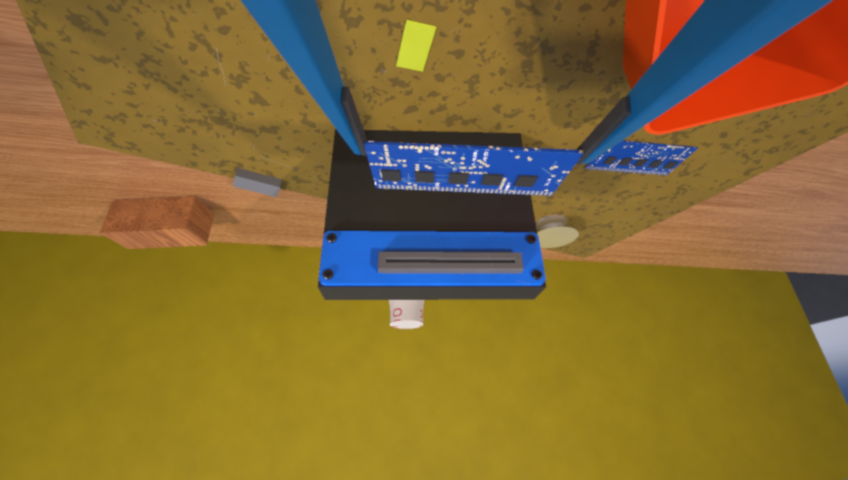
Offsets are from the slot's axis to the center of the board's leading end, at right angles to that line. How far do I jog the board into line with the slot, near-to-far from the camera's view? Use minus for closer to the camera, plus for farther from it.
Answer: -2 mm
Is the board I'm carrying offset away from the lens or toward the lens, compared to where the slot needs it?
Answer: It's offset away from the lens.
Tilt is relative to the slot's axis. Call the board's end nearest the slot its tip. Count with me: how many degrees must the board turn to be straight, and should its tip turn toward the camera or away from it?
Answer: 10 degrees, toward the camera.
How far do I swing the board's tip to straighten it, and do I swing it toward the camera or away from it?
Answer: 10°, toward the camera
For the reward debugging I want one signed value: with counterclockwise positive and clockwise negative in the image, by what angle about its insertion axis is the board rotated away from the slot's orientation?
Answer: -4°
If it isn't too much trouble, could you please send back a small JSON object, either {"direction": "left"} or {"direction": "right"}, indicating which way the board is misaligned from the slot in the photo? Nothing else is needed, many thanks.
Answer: {"direction": "left"}
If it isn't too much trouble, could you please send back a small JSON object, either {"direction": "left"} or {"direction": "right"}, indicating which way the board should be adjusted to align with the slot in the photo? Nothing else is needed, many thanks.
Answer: {"direction": "right"}
